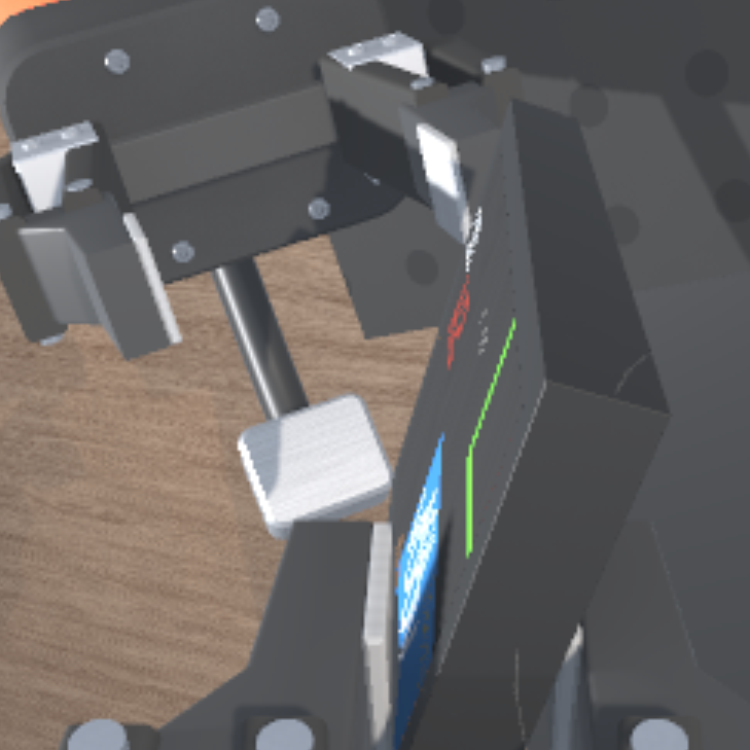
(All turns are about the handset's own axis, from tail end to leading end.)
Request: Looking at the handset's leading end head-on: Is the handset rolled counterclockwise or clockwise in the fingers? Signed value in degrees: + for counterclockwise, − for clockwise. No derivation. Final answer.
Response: 17.0
